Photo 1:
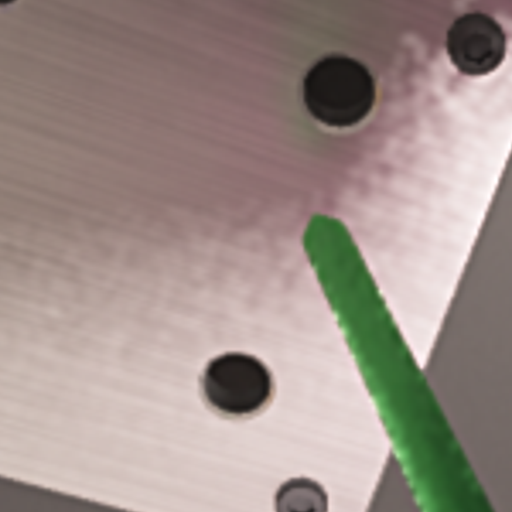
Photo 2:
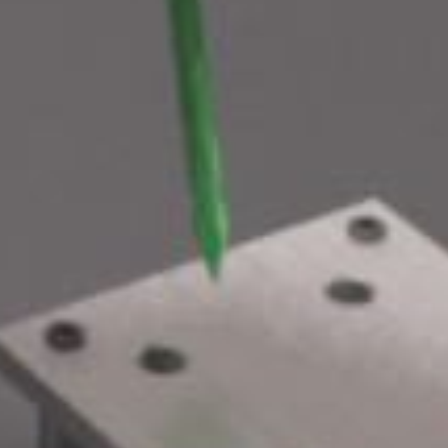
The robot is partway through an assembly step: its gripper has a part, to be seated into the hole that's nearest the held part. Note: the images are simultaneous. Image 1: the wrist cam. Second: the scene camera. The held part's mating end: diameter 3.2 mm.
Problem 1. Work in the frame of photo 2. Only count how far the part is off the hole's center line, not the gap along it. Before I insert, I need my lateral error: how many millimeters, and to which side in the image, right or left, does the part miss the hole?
5 mm, right
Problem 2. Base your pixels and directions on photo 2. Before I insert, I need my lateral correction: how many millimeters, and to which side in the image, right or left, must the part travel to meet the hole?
5 mm, left
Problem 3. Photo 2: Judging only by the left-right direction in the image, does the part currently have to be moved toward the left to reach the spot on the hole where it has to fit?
Yes
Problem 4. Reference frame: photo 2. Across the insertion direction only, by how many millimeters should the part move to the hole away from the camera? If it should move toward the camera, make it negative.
-4 mm
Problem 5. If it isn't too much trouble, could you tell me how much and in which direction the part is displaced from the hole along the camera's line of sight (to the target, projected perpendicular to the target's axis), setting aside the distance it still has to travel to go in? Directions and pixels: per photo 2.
4 mm away from the camera
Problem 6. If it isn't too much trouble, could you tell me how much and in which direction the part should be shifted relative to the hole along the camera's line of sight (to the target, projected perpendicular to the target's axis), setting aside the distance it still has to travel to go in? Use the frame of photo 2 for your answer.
4 mm toward the camera
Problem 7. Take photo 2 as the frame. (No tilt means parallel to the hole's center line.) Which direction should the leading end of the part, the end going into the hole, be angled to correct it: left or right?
left
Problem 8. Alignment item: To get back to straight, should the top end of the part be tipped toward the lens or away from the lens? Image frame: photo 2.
The top end should be tipped 2.6° toward the lens.
